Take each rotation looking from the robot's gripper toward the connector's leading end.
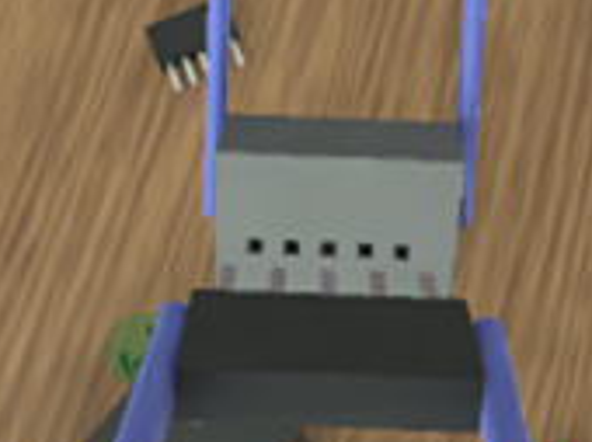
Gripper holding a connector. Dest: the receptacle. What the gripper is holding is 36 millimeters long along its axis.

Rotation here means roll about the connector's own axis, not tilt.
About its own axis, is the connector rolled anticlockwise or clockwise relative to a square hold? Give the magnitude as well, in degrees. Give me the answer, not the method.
0°
